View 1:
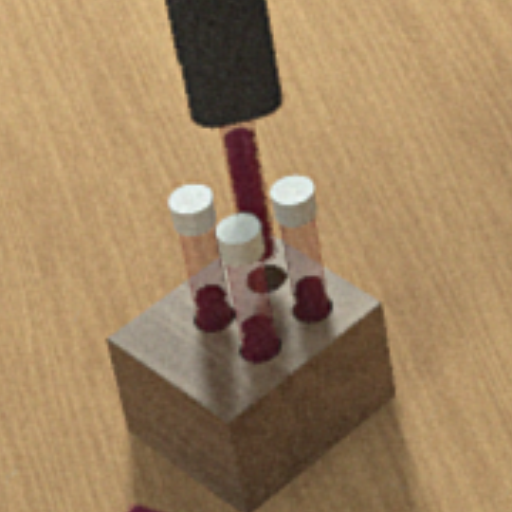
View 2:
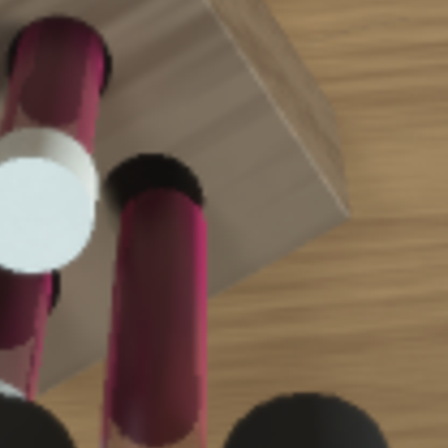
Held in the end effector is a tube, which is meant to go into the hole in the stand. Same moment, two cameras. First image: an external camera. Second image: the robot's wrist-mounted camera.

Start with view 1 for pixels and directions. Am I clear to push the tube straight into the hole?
No. Move the tube 1.1 mm toward the viewer. Then slide it straight in.
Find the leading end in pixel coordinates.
(260, 255)
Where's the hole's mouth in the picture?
(266, 279)
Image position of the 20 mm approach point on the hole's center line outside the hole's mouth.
(255, 219)
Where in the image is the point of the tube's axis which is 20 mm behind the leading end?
(249, 194)
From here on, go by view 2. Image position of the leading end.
(162, 225)
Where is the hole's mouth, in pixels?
(151, 201)
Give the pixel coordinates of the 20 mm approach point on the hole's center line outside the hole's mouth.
(147, 283)
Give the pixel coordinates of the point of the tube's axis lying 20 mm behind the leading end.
(158, 312)
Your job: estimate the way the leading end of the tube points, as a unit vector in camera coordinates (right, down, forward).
[0.00, -0.29, 0.96]
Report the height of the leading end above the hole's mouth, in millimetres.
7.0
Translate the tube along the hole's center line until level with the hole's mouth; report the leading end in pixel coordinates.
(163, 198)
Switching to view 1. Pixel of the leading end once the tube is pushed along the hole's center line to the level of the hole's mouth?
(264, 276)
